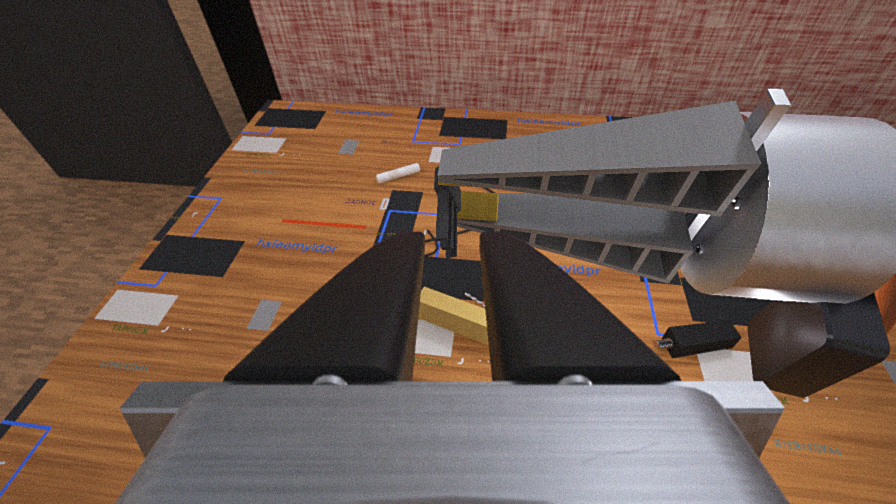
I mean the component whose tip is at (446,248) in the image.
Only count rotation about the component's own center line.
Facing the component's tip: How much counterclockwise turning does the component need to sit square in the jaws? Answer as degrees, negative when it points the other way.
-15

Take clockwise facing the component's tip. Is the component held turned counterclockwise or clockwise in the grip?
counterclockwise

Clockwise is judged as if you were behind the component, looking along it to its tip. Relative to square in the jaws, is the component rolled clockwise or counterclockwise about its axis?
clockwise

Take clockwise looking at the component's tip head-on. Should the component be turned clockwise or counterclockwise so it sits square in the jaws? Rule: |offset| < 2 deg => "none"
clockwise
